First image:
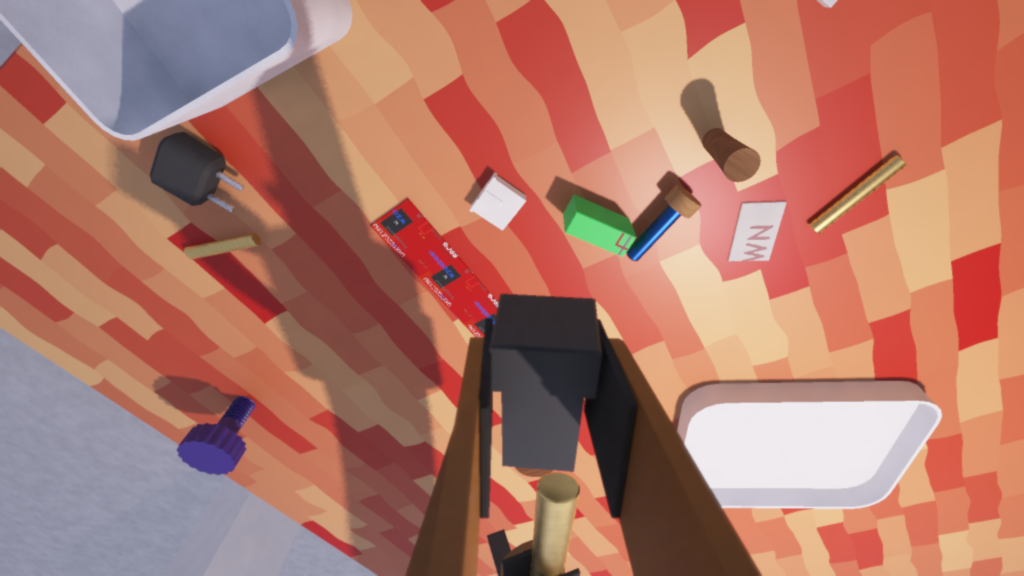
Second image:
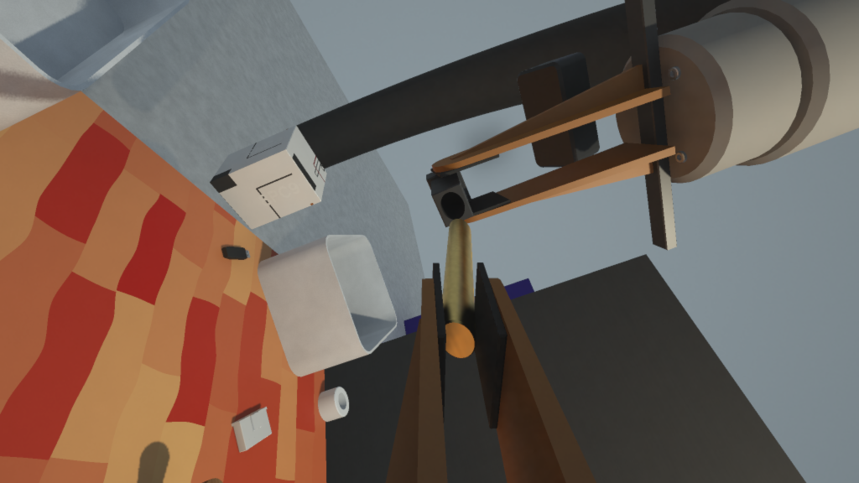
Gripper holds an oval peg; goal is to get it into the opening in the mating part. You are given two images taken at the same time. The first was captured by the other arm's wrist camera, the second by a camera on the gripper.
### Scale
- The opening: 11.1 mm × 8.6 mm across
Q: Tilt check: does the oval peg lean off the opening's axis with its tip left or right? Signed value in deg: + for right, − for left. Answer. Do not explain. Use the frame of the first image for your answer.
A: 1
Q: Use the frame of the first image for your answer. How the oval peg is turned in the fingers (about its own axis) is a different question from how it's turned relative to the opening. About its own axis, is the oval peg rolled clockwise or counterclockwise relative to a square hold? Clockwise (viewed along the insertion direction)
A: counterclockwise
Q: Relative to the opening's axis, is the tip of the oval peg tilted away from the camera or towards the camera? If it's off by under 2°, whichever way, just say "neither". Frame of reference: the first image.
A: towards
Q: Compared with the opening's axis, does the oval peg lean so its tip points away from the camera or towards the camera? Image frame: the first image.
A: towards
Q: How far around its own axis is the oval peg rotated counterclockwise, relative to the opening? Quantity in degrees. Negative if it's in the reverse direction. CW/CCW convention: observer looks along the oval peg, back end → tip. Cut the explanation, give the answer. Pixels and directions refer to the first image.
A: -3
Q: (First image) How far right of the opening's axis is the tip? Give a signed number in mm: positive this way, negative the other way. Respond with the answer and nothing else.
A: 5
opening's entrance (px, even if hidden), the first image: (539, 445)
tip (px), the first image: (558, 486)
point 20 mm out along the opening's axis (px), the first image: (535, 499)
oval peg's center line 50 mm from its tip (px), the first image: (547, 568)
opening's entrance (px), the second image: (452, 206)
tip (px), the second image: (460, 231)
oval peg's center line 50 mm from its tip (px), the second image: (458, 318)
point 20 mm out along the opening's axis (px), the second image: (456, 223)
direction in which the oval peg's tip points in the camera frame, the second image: [0.08, -0.41, 0.91]
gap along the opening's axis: 15 mm
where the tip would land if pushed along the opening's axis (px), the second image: (456, 217)
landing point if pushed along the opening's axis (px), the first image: (562, 445)
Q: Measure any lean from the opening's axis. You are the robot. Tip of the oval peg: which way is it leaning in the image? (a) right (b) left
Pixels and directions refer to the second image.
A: a
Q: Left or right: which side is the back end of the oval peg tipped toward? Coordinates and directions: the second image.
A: Left
